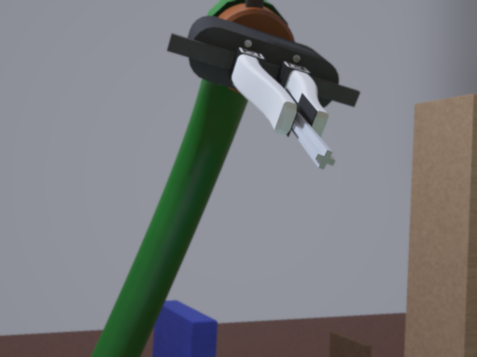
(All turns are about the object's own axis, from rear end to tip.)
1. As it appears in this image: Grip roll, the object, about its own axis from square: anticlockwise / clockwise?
Clockwise

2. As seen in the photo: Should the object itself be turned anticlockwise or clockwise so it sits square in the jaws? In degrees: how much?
Anticlockwise, 6 degrees

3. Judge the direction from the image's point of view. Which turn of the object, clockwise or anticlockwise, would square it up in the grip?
Anticlockwise

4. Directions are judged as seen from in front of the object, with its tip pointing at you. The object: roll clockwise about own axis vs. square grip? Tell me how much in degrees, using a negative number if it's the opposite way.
6
